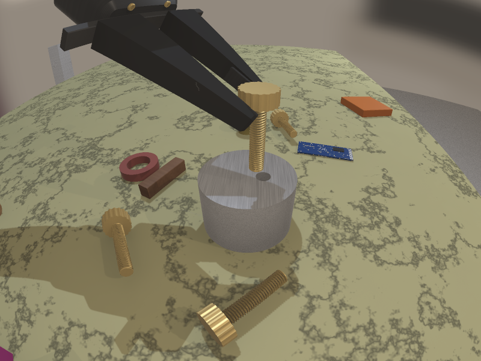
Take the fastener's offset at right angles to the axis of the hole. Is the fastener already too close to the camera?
Yes
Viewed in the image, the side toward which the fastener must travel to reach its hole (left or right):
Right
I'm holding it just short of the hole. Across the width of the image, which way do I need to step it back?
To the right.
